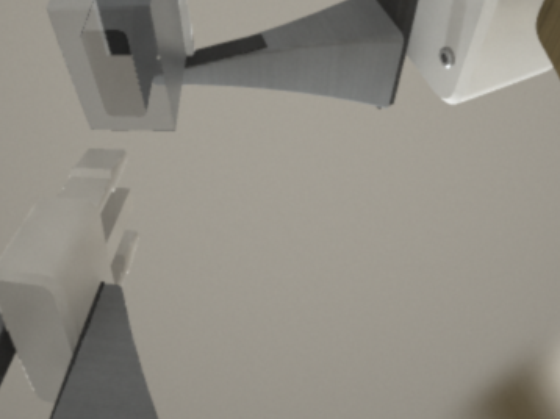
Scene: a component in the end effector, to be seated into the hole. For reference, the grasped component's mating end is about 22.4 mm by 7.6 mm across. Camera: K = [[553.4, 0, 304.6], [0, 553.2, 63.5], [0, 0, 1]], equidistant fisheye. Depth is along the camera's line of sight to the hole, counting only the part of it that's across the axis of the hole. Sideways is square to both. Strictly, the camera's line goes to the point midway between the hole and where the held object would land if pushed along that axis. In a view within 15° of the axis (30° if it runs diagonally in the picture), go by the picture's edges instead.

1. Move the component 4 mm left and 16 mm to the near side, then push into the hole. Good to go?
No. Tilt the component's rear end 10° right and 26° to the far side, pivoting on its tip. Then make that move, and guide it straight in.
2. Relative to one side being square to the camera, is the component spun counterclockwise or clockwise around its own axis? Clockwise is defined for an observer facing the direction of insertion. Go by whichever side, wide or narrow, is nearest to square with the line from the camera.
Counterclockwise
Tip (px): (113, 196)
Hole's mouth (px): (115, 76)
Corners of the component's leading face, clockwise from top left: (87, 148), (126, 149), (139, 239), (103, 237)
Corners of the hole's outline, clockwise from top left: (78, 30), (125, 29), (147, 117), (107, 116)
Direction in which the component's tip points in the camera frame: [-0.04, -0.32, 0.95]
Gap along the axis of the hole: 15 mm
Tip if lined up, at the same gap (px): (98, 144)
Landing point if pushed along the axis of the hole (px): (125, 132)
